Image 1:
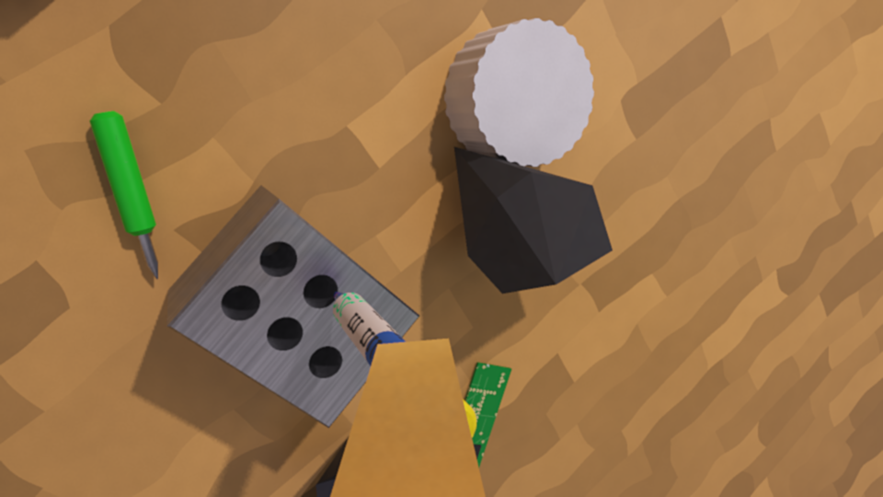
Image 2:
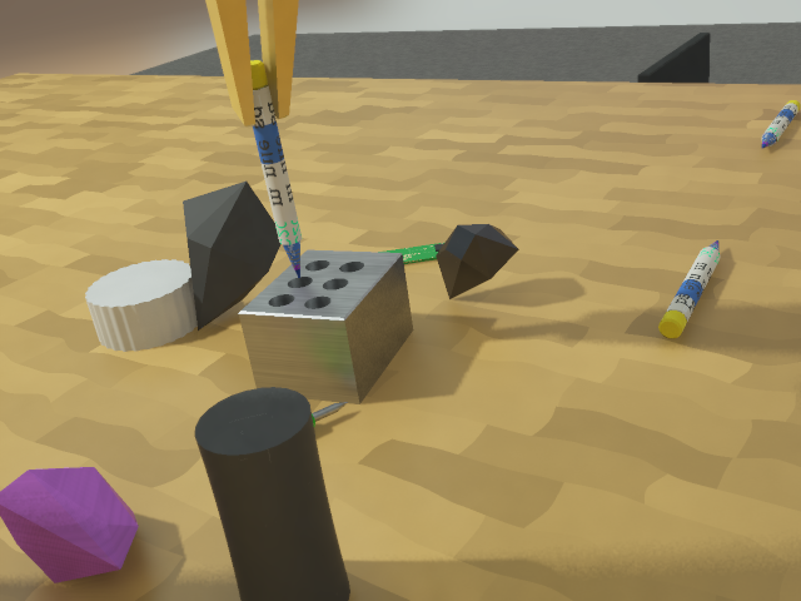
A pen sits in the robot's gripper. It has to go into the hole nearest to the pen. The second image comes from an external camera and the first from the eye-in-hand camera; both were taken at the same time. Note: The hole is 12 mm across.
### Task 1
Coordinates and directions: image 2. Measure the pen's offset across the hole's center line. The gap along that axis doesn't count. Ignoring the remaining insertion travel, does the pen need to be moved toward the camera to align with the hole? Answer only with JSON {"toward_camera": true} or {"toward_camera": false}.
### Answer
{"toward_camera": true}
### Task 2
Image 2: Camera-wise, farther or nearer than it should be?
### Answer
Farther
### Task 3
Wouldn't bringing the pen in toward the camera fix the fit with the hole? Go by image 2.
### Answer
Yes
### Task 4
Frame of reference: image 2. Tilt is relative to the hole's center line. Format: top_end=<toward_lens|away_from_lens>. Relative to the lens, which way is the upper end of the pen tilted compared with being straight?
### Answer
top_end=toward_lens
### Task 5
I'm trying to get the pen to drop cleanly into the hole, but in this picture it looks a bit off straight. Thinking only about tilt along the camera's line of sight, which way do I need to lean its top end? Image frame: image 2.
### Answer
Away from the camera
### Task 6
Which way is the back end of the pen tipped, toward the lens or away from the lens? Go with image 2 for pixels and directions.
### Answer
Toward the lens
